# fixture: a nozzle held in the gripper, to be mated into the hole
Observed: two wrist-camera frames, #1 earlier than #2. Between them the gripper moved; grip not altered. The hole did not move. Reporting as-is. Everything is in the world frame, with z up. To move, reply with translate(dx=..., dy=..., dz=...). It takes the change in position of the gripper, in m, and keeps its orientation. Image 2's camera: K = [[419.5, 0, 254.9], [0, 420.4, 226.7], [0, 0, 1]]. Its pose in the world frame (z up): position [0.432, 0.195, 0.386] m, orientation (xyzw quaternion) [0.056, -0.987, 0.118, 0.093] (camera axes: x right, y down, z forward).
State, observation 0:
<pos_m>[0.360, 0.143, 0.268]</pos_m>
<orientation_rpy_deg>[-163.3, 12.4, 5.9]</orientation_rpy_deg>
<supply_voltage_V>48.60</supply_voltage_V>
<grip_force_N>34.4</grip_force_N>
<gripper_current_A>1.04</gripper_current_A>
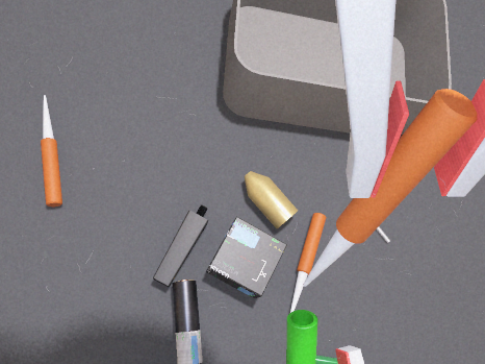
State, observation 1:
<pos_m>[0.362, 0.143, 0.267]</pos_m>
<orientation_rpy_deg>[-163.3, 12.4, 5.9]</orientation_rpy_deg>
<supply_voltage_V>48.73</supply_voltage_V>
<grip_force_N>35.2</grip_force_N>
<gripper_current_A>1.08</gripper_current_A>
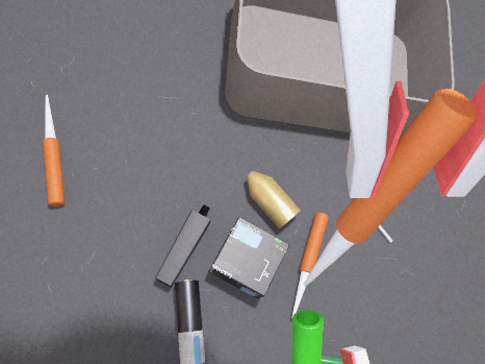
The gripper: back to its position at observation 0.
translate(dx=-0.002, dy=0.000, dz=0.001)

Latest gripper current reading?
1.08 A
